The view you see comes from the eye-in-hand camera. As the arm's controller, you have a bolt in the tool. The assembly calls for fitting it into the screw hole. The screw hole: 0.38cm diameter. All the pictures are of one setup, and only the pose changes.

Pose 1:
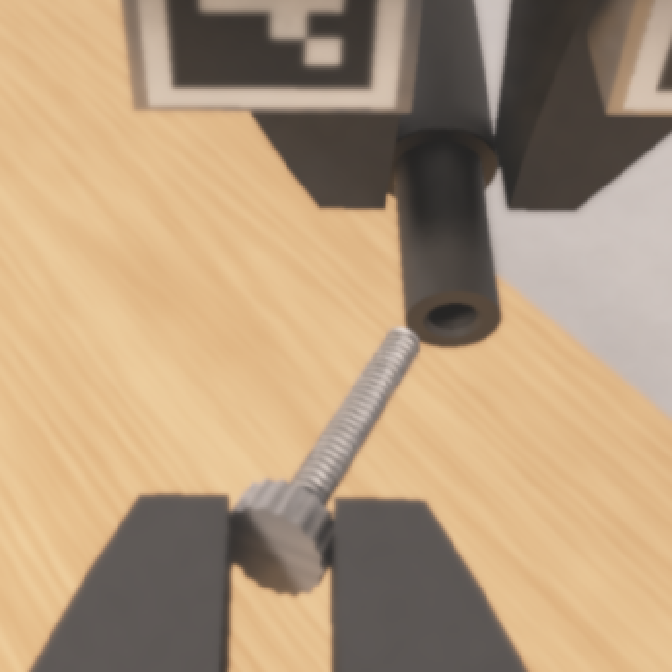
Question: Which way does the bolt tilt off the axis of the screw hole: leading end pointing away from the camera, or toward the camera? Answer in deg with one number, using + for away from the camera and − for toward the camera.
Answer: 22

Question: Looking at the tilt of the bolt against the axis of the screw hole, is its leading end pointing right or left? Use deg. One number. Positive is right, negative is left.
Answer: 22
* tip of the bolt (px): (403, 342)
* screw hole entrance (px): (453, 320)
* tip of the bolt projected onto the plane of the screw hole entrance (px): (402, 318)
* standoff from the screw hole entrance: 2 mm

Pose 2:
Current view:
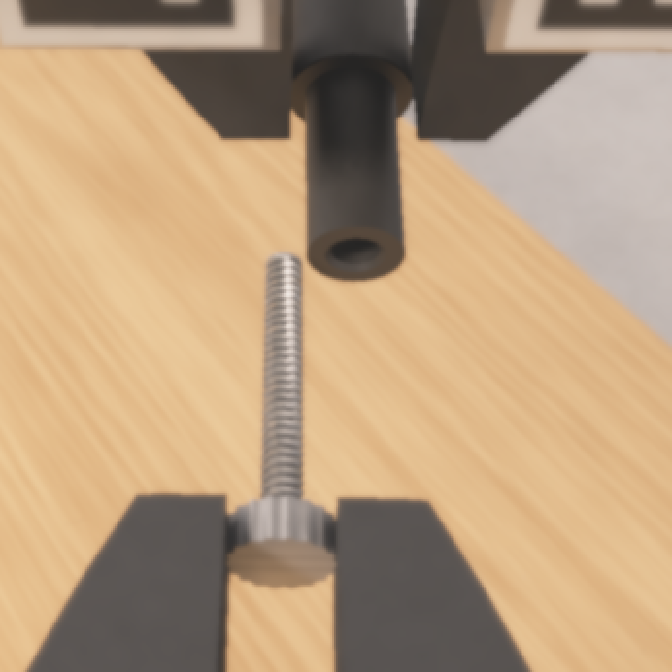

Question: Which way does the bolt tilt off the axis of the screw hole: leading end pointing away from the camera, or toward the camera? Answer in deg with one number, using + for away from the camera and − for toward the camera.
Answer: 6

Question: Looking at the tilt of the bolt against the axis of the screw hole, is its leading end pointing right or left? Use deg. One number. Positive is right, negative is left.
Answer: 0
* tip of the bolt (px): (284, 263)
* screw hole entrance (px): (355, 255)
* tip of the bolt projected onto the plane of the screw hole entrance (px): (284, 253)
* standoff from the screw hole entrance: 1 mm
